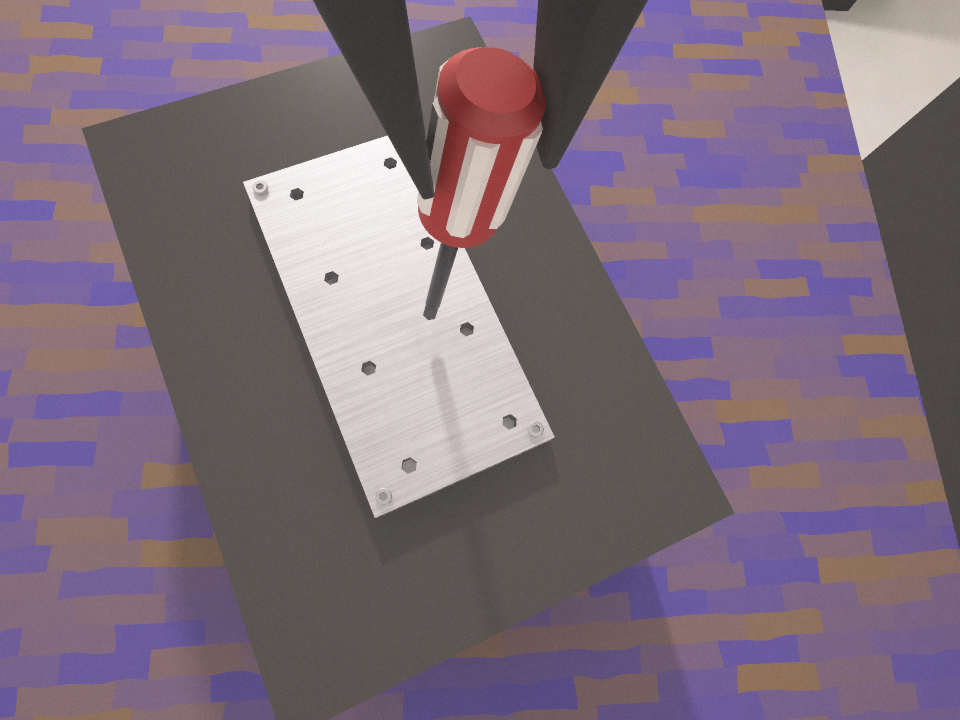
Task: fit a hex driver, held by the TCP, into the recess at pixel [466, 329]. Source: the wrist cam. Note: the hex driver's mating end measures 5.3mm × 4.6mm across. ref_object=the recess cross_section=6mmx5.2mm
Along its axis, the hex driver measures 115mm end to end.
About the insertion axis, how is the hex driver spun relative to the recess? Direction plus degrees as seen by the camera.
CW 9°
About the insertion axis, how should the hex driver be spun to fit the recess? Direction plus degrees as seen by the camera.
CCW 9°
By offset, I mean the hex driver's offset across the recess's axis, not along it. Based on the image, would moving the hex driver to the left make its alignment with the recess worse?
Yes
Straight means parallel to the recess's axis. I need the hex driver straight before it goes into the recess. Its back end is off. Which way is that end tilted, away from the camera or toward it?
Away from the camera.
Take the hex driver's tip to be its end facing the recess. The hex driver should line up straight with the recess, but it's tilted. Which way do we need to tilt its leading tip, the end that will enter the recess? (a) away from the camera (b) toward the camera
a
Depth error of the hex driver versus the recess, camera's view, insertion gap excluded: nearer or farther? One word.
farther
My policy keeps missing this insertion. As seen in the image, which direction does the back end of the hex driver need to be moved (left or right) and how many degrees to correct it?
Left, 6 degrees
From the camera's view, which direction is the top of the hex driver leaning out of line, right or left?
Right
